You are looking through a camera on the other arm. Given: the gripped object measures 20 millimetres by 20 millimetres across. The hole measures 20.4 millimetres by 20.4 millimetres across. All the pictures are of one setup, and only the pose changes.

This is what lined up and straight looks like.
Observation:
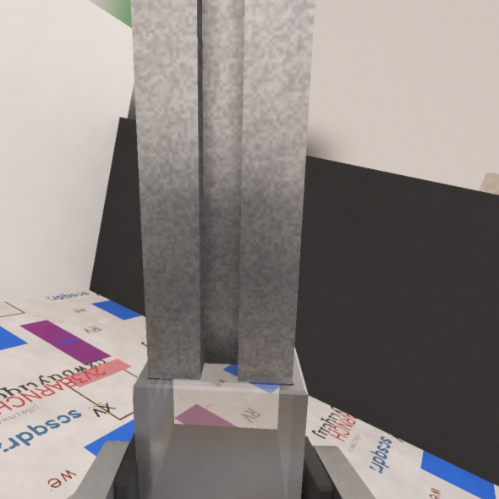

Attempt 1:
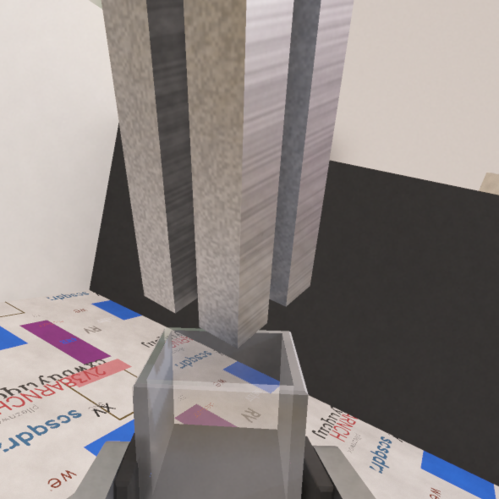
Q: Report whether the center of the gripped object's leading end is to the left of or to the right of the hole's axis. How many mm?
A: 0.6 mm right
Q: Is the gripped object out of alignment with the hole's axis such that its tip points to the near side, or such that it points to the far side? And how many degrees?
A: 21.7° to the far side
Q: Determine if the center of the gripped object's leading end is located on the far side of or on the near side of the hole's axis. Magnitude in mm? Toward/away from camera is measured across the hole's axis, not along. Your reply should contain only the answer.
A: 6.6 mm to the far side

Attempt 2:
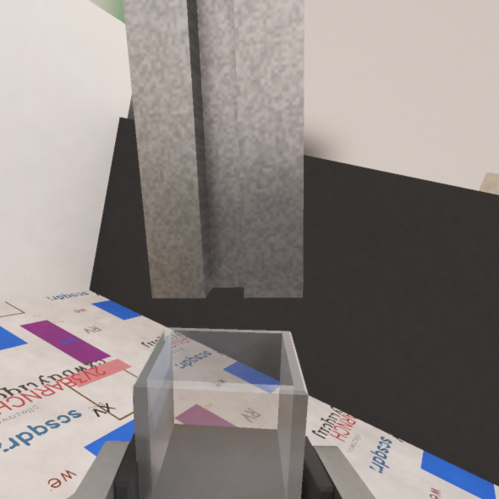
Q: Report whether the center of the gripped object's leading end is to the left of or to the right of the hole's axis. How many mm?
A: 1.7 mm right
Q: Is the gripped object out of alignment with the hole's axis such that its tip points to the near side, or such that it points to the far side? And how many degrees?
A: 0.0°
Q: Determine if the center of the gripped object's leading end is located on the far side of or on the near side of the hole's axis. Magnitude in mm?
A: 0.2 mm to the far side

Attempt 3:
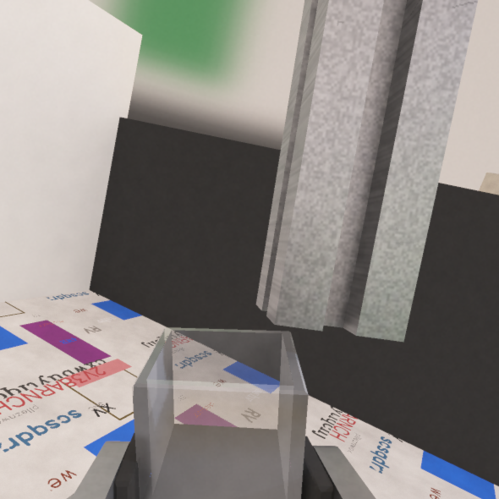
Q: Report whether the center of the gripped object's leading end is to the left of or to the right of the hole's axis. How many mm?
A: 15.8 mm right
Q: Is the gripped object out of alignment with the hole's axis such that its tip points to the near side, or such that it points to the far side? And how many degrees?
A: 9.1° to the near side
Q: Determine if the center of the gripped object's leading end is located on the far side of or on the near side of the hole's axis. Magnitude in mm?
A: 10.4 mm to the far side

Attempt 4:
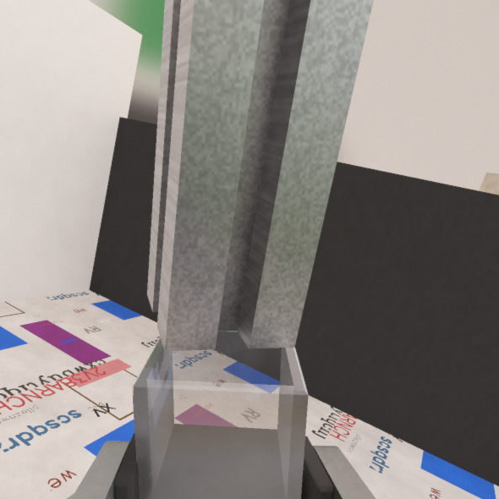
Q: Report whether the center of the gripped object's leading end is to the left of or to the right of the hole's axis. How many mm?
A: 1.5 mm left
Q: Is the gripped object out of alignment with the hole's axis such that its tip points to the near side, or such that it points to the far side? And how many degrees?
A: 7.3° to the far side
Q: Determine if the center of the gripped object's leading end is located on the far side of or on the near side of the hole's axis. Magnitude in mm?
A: 3.7 mm to the far side

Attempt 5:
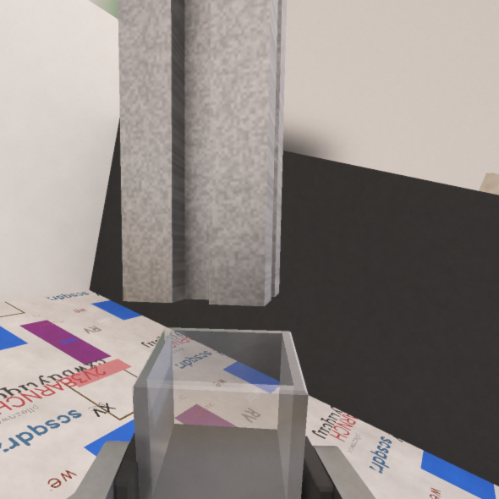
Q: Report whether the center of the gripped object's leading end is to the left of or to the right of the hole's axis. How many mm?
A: 2.3 mm left
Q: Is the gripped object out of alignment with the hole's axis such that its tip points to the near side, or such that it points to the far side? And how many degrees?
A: 9.8° to the near side
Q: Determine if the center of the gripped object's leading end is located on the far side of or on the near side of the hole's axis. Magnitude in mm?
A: 1.1 mm to the far side
